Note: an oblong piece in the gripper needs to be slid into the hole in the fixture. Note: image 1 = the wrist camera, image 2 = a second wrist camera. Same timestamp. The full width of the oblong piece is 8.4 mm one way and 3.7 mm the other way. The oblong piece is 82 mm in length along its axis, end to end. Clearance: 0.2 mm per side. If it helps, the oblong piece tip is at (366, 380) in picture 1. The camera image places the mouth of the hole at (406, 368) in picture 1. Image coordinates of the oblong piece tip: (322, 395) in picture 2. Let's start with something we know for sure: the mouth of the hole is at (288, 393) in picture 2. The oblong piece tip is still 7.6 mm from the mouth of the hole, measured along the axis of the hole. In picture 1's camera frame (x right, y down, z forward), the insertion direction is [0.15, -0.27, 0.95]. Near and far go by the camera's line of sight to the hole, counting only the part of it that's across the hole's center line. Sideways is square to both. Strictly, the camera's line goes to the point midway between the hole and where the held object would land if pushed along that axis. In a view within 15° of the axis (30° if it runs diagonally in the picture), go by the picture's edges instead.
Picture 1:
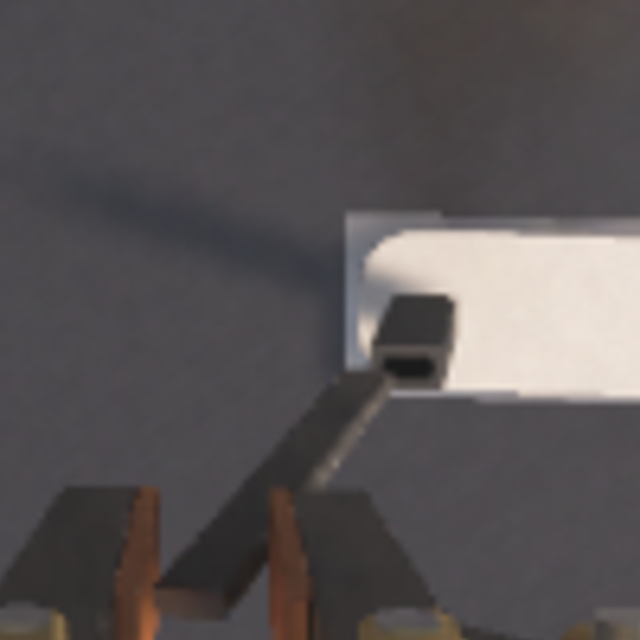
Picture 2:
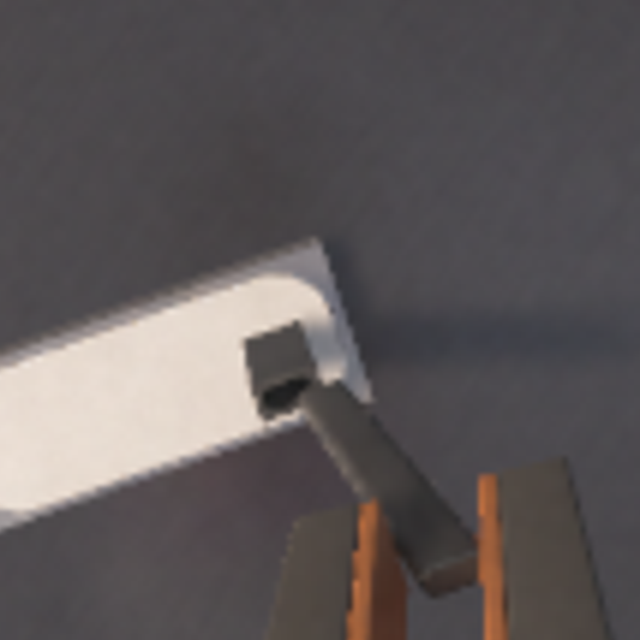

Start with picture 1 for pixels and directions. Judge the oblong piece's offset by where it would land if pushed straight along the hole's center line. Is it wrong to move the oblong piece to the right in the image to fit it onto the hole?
No
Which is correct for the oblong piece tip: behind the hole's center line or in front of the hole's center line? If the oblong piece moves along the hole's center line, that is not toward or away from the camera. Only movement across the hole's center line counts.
behind
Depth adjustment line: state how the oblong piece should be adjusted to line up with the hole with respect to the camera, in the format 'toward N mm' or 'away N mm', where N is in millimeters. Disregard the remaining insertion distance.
toward 2 mm
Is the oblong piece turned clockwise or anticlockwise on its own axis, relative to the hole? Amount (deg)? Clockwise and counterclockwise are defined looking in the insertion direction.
Unclear from this view: somewhere between 22° clockwise and 6° anticlockwise. I'd look again from closer, or from another side.
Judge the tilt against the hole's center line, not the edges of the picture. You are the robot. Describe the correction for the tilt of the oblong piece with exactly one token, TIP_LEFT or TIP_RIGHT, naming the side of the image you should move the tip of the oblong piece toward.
TIP_LEFT
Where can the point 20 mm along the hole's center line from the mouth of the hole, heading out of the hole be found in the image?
(392, 405)
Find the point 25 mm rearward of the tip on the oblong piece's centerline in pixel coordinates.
(326, 430)
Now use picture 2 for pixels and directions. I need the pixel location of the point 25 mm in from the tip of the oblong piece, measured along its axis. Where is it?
(352, 435)
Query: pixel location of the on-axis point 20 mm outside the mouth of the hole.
(297, 427)
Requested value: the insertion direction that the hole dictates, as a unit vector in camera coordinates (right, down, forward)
[-0.17, -0.33, 0.93]
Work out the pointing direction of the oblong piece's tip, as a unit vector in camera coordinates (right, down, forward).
[-0.25, -0.31, 0.92]
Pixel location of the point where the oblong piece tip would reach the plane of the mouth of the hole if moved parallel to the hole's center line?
(318, 383)
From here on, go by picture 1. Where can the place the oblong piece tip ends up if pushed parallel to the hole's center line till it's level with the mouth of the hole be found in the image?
(372, 367)
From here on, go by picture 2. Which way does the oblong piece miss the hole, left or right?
right
